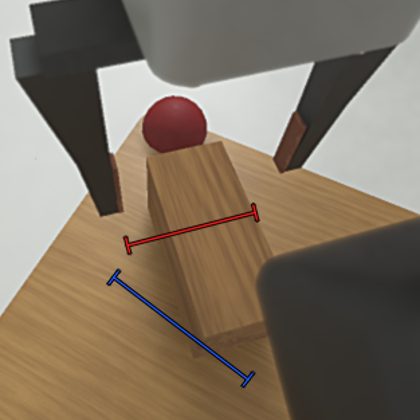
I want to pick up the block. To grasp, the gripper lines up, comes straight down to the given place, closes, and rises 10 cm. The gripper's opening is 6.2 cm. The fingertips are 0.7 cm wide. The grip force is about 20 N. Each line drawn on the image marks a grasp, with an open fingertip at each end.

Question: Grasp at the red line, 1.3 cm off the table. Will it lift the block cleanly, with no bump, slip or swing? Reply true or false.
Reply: true
